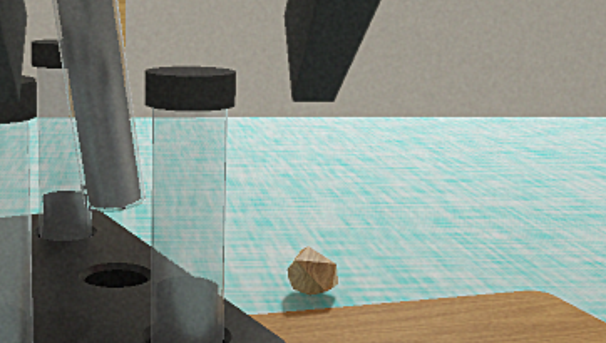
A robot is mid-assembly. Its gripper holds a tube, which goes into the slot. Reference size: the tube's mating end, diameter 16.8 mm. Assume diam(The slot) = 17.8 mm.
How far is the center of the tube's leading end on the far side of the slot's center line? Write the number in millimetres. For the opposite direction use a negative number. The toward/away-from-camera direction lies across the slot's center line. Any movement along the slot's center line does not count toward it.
-5.6
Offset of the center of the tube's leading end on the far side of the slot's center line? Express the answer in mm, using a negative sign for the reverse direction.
-5.6
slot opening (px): (116, 274)
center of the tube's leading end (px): (115, 204)
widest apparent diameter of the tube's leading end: 56 px
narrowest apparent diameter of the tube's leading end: 14 px
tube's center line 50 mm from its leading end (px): (87, 20)
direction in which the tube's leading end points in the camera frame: [0.14, 0.97, 0.18]
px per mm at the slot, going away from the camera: 1.2
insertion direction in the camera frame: [-0.01, 0.98, 0.17]
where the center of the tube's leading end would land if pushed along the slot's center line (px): (115, 281)
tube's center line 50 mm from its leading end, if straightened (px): (115, 18)
